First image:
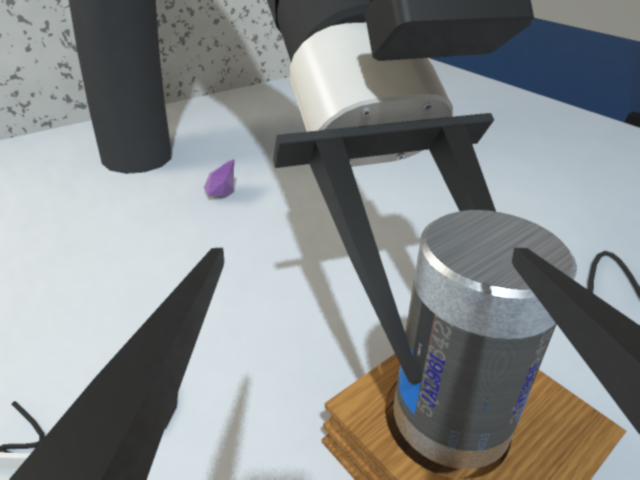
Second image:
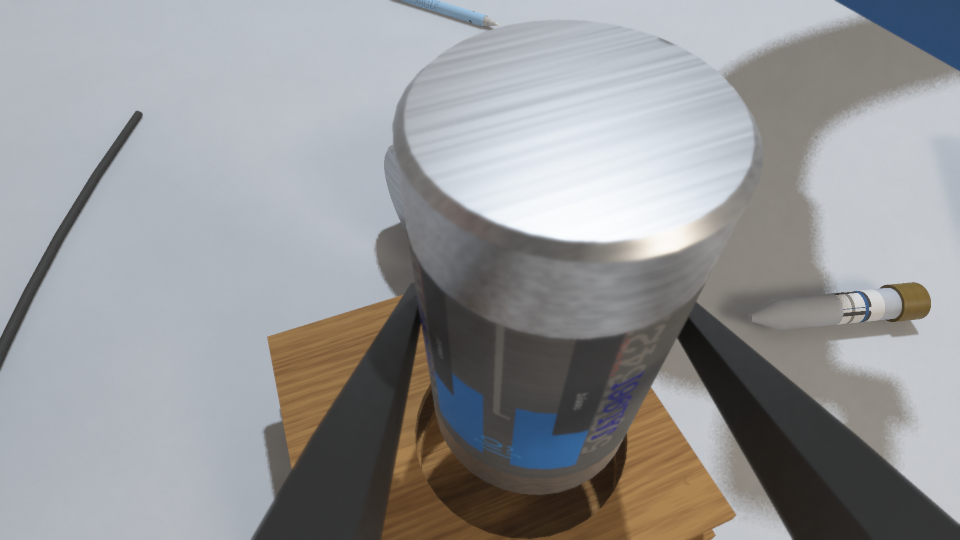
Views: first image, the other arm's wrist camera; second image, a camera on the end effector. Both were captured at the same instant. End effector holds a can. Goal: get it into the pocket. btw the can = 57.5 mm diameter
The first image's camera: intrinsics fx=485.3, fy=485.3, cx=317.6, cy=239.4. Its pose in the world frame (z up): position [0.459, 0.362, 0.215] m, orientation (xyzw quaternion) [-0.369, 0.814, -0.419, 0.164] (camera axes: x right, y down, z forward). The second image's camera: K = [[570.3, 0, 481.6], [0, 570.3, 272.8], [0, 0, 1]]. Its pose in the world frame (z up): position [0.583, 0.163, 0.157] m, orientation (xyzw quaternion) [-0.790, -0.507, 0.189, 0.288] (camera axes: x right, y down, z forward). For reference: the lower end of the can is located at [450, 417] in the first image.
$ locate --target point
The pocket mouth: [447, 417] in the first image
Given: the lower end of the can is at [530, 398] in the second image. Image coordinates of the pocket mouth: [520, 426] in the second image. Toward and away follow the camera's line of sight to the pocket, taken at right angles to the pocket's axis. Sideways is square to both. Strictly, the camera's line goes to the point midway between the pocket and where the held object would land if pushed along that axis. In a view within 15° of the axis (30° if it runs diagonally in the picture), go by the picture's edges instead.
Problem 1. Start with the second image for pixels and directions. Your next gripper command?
Tilt the can's back end 3° away from the camera, pivoting on its bottom. Move the can 0.005 m toward the camera. Then push it straight in.
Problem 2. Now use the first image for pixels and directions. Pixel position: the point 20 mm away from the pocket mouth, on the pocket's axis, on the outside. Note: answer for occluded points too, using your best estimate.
[455, 393]
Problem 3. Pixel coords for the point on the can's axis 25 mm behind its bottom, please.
[459, 383]
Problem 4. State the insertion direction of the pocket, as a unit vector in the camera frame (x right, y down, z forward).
[-0.04, 0.80, 0.60]
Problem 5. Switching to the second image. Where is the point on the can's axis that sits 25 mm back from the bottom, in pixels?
[536, 358]
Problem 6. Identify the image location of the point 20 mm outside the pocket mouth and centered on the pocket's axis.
[523, 395]
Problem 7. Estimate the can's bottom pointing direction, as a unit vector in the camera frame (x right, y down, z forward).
[0.00, 0.60, 0.80]
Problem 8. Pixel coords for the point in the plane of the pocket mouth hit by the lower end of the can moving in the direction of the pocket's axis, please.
[528, 412]
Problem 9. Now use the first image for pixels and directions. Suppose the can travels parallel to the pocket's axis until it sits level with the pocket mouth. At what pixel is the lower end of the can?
[447, 427]
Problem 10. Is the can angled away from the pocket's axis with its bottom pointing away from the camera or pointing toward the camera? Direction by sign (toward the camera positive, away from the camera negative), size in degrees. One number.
2
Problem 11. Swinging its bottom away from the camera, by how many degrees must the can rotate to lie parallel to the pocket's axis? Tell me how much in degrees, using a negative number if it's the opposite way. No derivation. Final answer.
2
